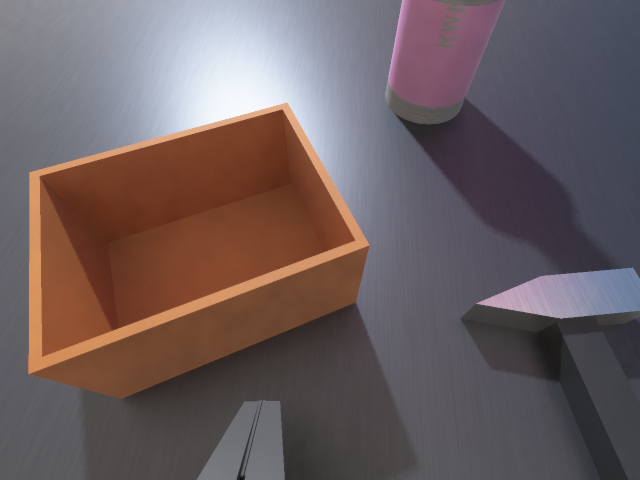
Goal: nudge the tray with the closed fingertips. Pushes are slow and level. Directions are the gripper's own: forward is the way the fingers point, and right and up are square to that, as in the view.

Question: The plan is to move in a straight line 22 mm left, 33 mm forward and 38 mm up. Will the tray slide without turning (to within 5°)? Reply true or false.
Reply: true
